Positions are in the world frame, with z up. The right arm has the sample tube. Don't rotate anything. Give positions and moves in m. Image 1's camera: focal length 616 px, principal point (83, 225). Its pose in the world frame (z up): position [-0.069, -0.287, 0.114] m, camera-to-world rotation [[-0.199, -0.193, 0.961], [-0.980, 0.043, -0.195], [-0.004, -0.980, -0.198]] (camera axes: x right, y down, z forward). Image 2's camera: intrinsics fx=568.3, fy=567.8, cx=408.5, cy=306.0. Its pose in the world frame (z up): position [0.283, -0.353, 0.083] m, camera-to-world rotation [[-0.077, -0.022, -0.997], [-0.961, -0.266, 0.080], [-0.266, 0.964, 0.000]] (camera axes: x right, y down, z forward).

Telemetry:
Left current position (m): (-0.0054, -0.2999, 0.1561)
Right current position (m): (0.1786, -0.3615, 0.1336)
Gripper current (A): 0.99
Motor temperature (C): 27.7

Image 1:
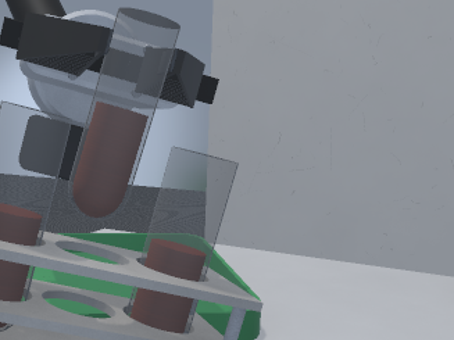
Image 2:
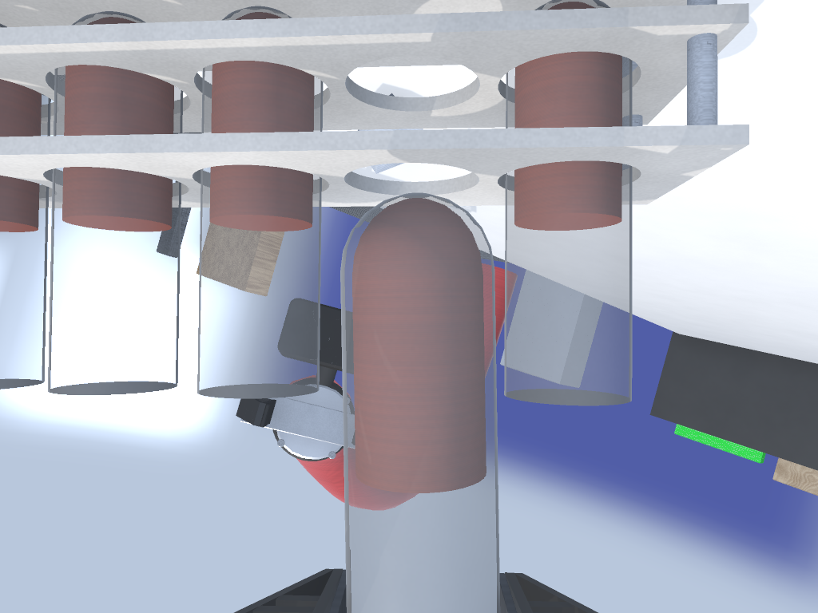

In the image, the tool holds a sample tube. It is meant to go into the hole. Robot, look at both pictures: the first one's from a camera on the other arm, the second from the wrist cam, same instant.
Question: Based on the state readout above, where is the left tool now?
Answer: (-0.0054, -0.2999, 0.1561)
